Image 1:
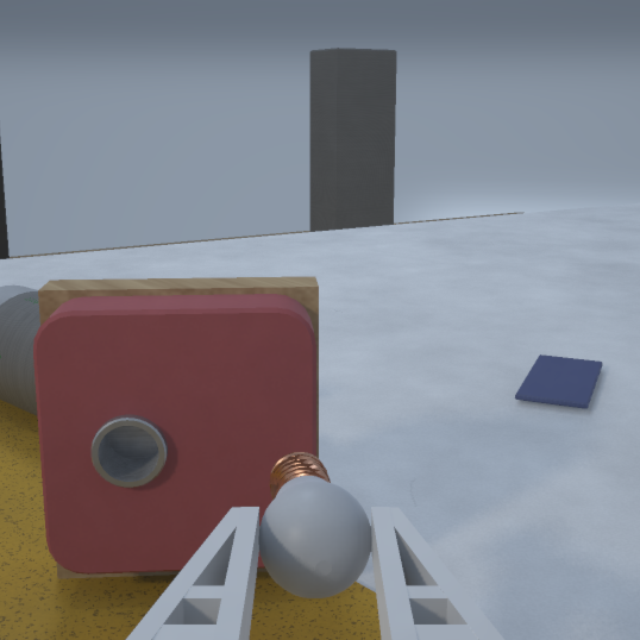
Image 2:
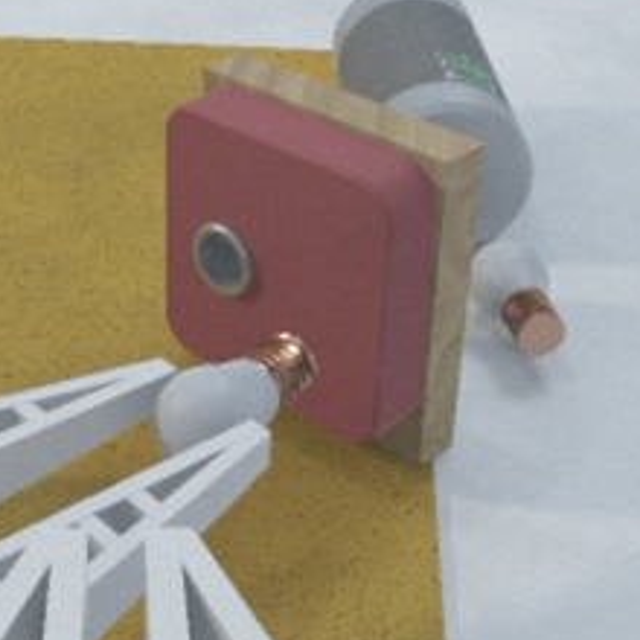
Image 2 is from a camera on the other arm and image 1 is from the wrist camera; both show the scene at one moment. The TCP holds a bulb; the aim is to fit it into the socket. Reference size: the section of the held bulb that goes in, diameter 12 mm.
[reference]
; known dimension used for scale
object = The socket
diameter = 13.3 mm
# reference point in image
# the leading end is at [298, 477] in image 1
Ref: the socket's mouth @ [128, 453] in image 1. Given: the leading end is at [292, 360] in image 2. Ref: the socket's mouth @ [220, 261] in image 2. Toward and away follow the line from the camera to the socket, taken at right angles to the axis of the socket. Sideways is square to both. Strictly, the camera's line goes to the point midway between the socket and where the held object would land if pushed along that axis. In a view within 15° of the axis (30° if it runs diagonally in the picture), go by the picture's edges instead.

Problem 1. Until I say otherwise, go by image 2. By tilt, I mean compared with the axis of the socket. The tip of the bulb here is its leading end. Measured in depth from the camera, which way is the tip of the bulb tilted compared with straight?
Away from the camera
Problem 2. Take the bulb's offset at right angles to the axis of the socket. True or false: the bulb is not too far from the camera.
True
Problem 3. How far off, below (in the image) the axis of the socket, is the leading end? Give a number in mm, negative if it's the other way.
24
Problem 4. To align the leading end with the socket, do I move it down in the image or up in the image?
up
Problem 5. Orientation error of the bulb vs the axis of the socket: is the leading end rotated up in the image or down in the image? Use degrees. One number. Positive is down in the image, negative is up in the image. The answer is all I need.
-3
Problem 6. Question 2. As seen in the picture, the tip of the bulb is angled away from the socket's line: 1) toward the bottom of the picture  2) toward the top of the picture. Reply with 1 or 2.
2
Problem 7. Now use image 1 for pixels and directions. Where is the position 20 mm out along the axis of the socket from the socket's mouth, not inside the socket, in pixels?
[114, 494]
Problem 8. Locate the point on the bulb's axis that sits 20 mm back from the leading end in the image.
[311, 525]
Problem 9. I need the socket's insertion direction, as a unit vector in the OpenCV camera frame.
[-0.07, -0.21, 0.98]
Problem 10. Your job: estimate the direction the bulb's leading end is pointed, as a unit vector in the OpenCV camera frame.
[-0.14, -0.21, 0.97]
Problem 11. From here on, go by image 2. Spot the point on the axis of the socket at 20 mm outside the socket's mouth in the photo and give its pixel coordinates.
[153, 296]
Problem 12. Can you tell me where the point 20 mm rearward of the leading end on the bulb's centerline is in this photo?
[225, 409]
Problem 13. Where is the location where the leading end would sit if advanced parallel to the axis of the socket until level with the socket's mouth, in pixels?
[355, 322]
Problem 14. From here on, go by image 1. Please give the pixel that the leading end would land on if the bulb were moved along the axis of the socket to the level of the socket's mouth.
[294, 441]
